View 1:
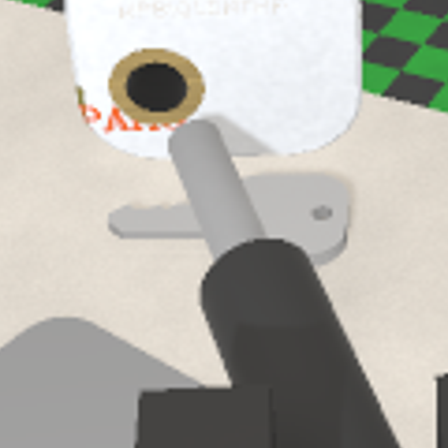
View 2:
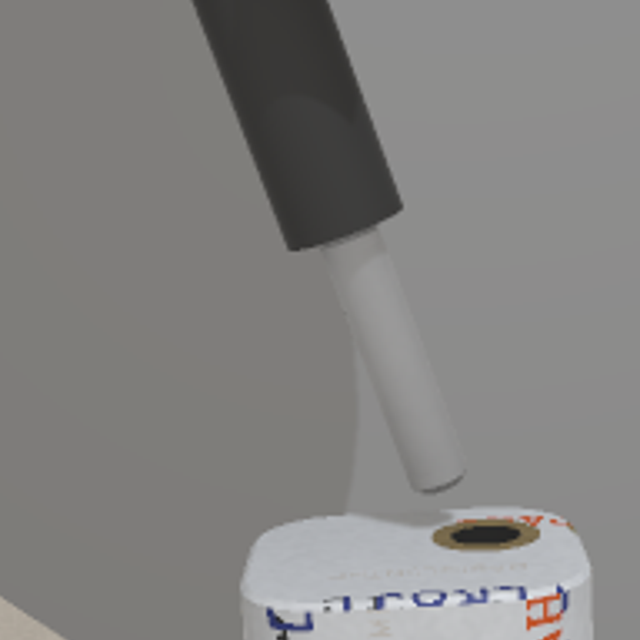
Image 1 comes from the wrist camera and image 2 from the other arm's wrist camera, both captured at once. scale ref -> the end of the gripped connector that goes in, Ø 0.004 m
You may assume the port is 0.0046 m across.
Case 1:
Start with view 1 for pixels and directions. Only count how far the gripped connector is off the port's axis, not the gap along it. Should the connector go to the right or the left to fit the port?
It should go to the left.

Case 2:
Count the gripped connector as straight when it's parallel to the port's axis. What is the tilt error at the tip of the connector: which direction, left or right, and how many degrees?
Left, 17°

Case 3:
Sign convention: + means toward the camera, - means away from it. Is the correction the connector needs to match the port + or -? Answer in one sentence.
The correction is +.

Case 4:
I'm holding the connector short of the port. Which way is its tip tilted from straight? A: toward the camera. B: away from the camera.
B
